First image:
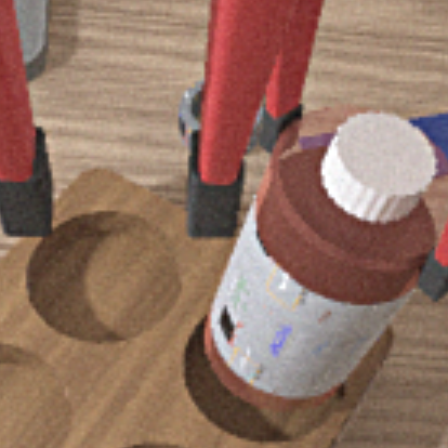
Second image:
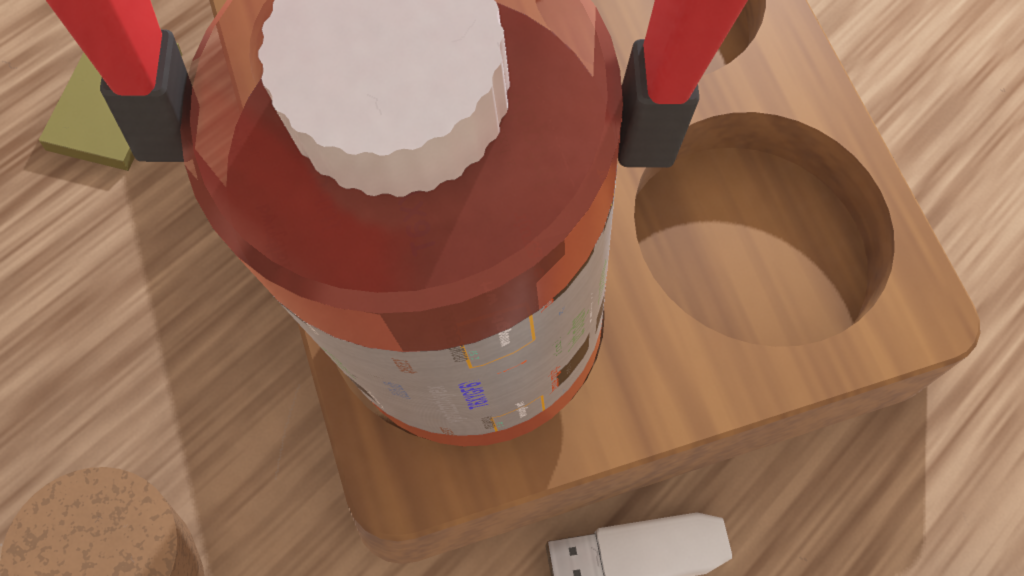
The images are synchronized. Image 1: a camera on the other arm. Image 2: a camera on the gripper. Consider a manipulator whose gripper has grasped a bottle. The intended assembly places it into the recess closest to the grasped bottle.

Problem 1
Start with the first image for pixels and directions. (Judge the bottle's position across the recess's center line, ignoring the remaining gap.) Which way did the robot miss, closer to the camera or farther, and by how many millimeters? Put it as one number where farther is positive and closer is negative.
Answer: +6 mm
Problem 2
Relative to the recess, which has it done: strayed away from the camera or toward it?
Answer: away
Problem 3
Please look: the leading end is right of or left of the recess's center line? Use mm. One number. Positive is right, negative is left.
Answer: 3
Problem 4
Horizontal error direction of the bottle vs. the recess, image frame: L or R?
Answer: R
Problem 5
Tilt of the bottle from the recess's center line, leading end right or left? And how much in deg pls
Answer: 9° left
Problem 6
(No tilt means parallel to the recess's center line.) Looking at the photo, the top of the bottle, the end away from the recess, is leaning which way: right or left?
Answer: right
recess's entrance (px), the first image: (265, 365)
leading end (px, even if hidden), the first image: (276, 345)
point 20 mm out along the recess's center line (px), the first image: (270, 341)
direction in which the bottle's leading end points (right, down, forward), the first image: [-0.18, 0.45, 0.87]
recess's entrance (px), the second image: (466, 308)
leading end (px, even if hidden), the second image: (472, 319)
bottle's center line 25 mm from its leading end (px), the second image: (461, 285)
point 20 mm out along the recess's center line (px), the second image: (468, 272)
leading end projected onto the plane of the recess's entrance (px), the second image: (471, 332)
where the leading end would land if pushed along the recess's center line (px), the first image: (274, 354)
